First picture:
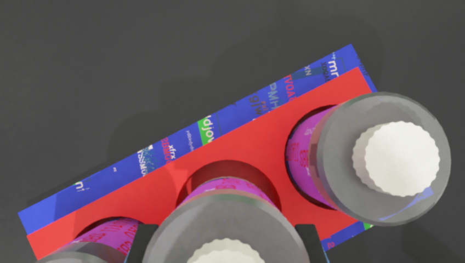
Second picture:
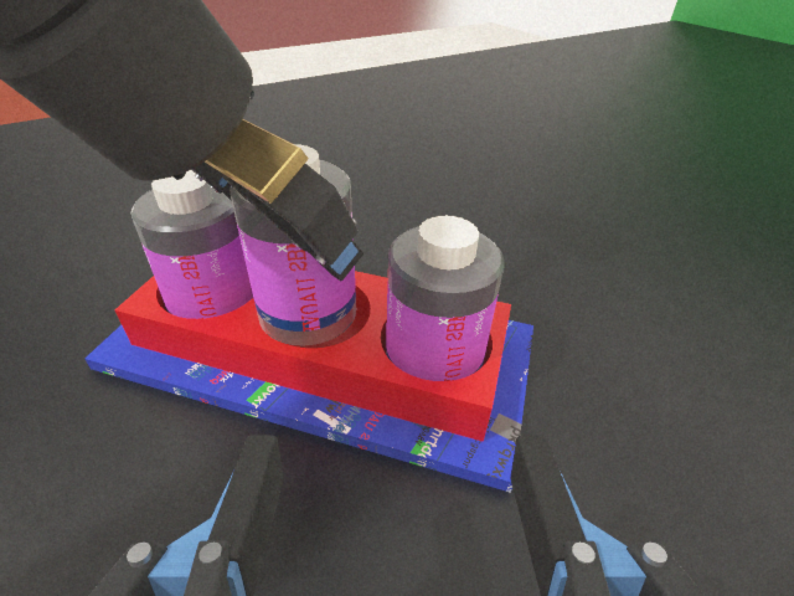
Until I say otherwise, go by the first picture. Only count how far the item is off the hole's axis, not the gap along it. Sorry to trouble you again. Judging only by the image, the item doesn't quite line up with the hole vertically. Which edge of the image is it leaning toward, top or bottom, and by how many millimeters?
Bottom, 6.3 mm
